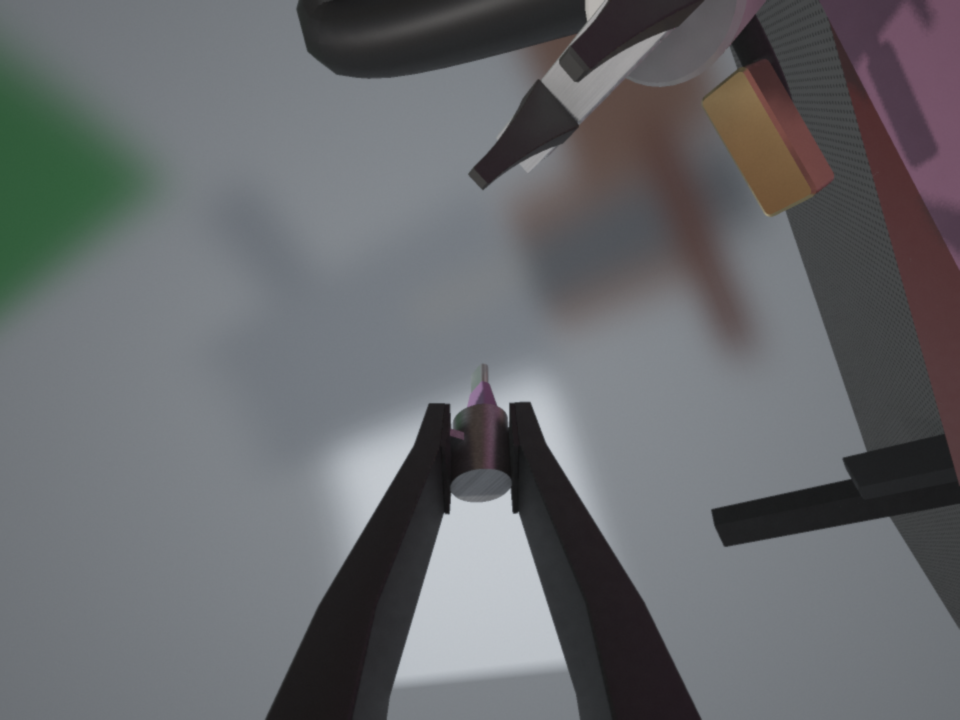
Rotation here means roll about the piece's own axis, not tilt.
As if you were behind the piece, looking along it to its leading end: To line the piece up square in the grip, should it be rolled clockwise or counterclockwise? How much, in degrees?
Counterclockwise, 31 degrees

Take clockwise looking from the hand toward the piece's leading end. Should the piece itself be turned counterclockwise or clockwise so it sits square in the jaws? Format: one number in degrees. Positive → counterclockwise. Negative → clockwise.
31

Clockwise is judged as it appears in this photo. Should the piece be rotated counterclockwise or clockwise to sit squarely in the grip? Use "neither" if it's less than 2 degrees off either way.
Counterclockwise

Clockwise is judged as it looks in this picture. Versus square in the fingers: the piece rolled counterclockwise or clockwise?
Clockwise
